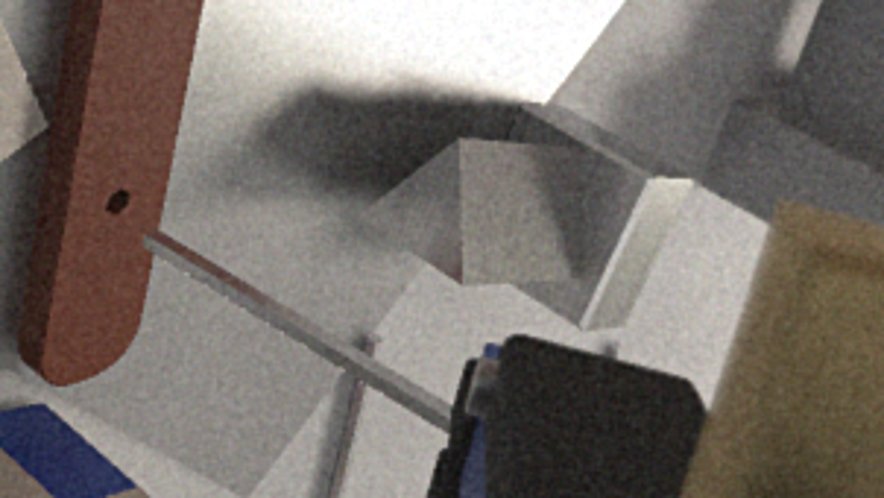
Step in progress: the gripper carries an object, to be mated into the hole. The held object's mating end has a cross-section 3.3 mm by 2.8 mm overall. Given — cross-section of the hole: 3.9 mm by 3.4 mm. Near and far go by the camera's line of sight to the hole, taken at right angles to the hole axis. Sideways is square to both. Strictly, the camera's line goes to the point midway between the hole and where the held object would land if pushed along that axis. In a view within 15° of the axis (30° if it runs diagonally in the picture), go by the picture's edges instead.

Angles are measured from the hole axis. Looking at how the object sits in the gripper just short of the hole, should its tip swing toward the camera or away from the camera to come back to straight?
Its tip should swing 5° toward the camera.
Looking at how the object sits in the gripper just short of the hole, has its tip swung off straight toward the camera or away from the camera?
Its tip has swung 5° away from the camera.
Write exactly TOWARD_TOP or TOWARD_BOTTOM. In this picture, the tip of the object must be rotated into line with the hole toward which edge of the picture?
TOWARD_TOP
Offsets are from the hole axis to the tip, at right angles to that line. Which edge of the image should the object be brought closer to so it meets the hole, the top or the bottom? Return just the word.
top
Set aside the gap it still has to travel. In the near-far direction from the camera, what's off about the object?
It's too far from the camera.
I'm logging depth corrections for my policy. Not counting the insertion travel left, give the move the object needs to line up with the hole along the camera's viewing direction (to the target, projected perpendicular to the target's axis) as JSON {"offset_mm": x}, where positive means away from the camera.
{"offset_mm": -2}
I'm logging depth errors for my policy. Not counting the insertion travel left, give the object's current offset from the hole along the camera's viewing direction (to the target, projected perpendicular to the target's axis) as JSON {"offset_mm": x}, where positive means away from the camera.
{"offset_mm": 2}
